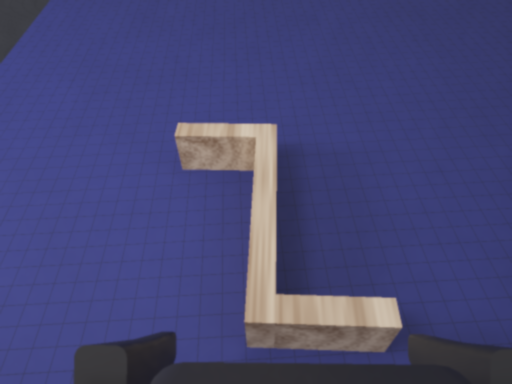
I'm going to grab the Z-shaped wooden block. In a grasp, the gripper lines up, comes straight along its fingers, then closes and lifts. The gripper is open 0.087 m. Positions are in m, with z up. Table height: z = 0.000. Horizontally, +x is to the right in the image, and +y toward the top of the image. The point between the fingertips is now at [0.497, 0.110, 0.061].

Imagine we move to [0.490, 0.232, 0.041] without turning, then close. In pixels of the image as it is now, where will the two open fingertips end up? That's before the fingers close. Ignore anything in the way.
[197, 160] and [334, 160]

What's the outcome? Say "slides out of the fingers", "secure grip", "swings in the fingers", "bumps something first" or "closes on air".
closes on air

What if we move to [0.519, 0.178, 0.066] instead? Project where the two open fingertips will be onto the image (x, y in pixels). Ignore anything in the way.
[238, 199] and [418, 199]

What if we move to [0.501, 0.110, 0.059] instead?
[186, 347] and [415, 349]

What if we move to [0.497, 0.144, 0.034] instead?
[195, 294] and [373, 295]

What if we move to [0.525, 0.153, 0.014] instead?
[253, 295] and [414, 296]
